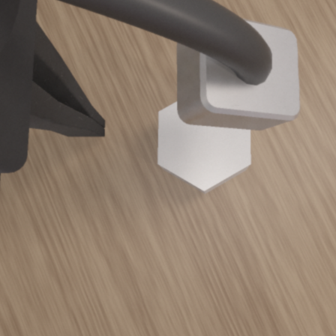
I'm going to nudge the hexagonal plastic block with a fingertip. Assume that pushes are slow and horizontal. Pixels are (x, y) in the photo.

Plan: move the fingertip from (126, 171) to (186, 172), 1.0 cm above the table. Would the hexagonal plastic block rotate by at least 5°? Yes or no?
Yes
